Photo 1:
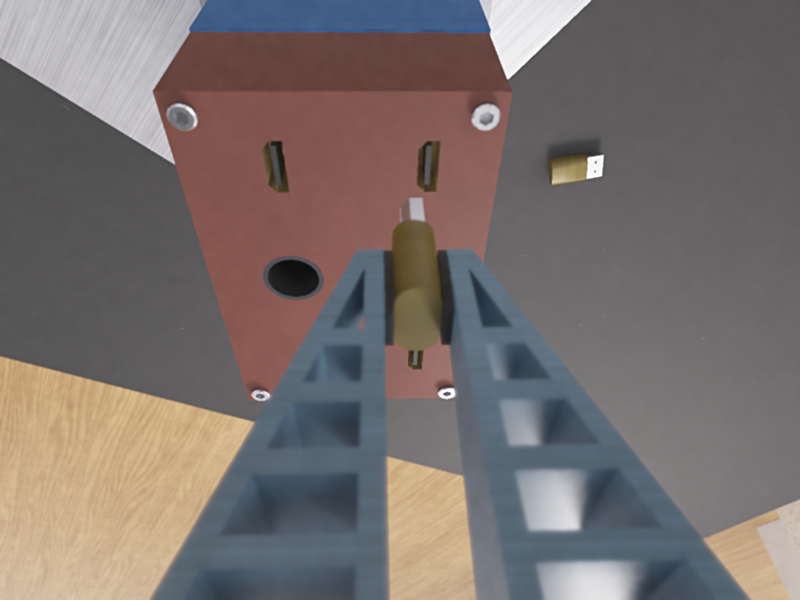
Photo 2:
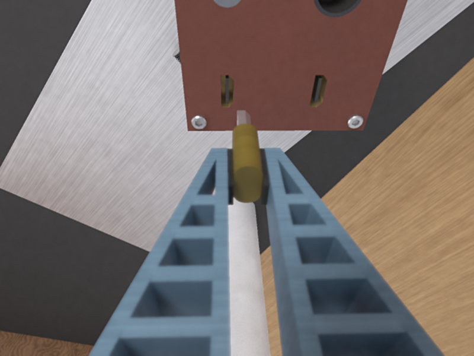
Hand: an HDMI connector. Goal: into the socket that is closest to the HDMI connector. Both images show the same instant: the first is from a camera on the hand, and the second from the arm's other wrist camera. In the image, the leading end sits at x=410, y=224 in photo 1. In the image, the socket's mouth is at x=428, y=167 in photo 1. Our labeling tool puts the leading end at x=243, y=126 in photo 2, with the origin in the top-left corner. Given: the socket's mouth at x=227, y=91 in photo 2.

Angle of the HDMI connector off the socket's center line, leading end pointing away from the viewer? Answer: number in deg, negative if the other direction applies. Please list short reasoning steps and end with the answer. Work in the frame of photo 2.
Leading end at x=243, y=126
20 mm back along its center line: x=246, y=163
If it were straight, that would be at x=246, y=162
The difference has a component of 1.9 px away from the viewer
At about 2.38 px/mm, that's 1.9 / 2.38 = 0.8 mm
Its rear end leans asin(0.8 / 20) = 2° that way, so its leading end points toward the viewer
So: -2
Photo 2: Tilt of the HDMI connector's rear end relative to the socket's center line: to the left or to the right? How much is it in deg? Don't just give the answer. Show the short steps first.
Leading end at x=243, y=126
20 mm back along its center line: x=246, y=163
If it were straight, that would be at x=246, y=162
The difference has a component of 0.0 px to the right
At about 3.14 px/mm, that's 0.0 / 3.14 = 0.0 mm
Its rear end leans asin(0.0 / 20) = 0° that way
So: 0°
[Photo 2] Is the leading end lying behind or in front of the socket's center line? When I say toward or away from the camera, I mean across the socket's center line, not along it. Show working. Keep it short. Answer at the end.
Photo 2: leading end at x=243, y=126, socket at x=227, y=91
Photo 1: leading end at x=410, y=224, socket at x=428, y=167
Let g be the gap along the axis, d the offset away from photo 2's camera, and s the offset to the right in photo 2
s ≈ 5.5 mm
In photo 2 it looks 12.2 mm out along the axis: 0.47 g + 0.88 d - 0.04 s = 12.2
In photo 1 it looks 11.6 mm out along the axis: 0.54 g - 0.84 d - 0.09 s = 11.6
Solving: g = 24.2 mm, d = 1.2 mm
So: Behind
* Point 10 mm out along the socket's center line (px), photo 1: x=430, y=190
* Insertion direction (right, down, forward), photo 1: [-0.02, -0.71, 0.70]
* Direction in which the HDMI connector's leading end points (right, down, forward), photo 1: [-0.02, -0.69, 0.73]
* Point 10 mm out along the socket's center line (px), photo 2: x=227, y=104
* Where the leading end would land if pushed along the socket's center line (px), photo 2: x=240, y=93
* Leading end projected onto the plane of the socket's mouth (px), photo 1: x=406, y=164
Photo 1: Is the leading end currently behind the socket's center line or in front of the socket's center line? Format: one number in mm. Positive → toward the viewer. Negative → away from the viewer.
+1.4
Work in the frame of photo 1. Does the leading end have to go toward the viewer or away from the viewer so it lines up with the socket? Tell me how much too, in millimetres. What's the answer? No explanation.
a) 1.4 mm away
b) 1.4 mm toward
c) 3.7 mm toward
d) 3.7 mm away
a
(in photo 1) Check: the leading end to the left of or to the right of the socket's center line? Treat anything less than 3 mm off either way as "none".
Left
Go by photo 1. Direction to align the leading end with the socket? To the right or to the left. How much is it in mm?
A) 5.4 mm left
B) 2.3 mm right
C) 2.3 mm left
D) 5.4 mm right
D
